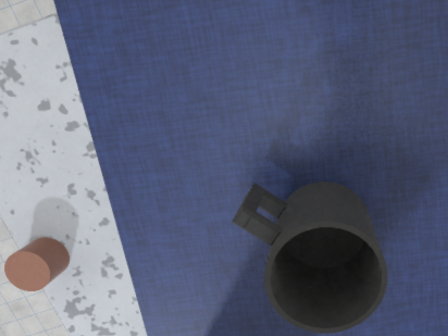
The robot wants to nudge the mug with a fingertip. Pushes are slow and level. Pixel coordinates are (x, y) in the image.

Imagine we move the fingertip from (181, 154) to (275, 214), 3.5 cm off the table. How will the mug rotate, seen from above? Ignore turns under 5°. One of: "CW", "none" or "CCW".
none
